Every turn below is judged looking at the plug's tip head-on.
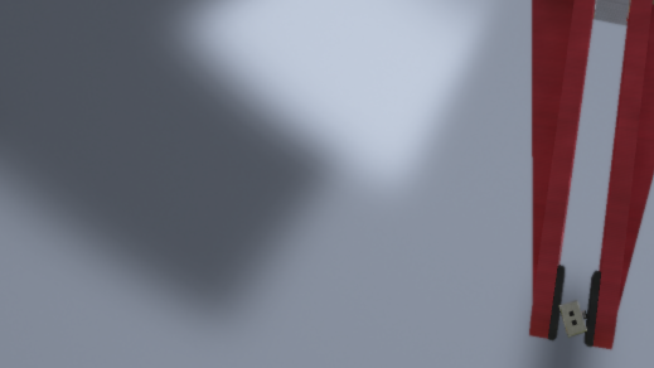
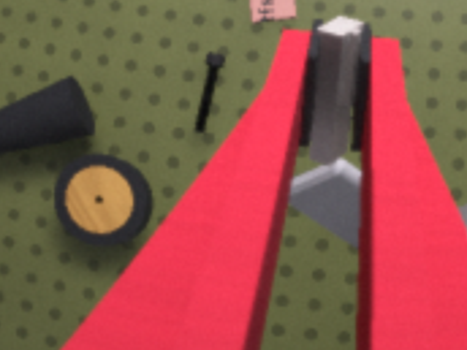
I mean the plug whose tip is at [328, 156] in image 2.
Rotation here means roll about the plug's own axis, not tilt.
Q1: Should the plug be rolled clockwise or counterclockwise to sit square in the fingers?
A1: Clockwise

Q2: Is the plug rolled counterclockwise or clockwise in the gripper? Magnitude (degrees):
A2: 26 degrees counterclockwise
